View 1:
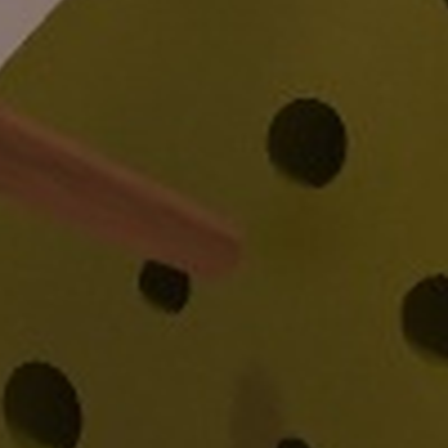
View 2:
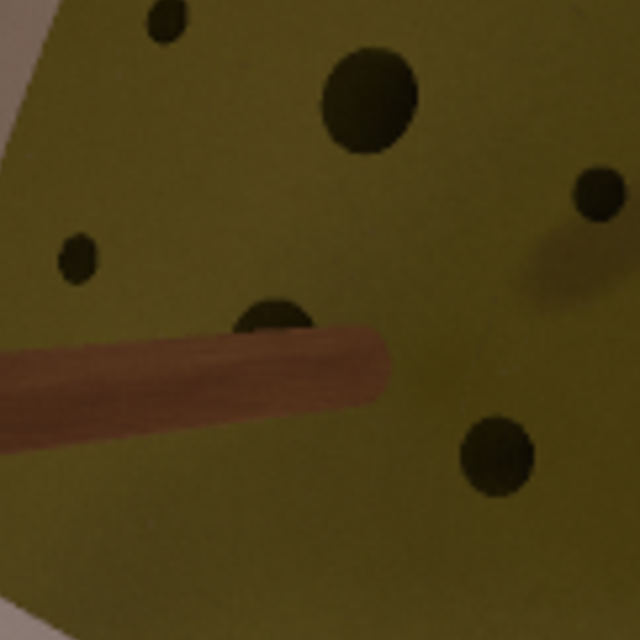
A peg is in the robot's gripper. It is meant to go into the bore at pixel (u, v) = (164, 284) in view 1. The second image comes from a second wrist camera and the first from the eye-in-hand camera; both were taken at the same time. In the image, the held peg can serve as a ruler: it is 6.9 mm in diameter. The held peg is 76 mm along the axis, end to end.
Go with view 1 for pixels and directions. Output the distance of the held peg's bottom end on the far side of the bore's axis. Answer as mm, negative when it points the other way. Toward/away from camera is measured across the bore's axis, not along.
-12
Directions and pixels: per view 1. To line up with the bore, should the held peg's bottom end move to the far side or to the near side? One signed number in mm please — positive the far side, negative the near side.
12
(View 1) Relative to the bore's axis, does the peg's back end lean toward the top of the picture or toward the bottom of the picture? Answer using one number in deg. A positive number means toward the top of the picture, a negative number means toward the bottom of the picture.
13.3
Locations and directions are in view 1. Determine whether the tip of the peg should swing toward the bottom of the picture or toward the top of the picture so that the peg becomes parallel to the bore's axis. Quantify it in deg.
Up, 13.3°
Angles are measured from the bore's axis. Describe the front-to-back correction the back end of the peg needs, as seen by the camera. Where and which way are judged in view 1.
Leaning away from the camera
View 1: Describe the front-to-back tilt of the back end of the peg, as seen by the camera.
Leaning toward the camera
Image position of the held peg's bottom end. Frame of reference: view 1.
(214, 248)
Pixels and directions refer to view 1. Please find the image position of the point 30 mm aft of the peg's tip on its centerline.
(68, 182)
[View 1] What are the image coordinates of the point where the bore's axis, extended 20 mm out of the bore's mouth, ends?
(68, 298)
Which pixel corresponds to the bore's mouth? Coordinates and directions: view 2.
(496, 456)
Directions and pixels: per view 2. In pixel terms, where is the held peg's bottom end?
(359, 365)
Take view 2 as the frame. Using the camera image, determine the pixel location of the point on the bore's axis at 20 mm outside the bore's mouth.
(400, 463)
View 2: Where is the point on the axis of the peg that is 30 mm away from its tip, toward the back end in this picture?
(101, 392)
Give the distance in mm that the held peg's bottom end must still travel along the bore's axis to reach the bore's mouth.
8 mm
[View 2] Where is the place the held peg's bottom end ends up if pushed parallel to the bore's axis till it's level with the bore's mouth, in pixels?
(400, 367)
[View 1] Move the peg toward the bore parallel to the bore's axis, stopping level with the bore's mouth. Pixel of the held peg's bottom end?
(249, 244)
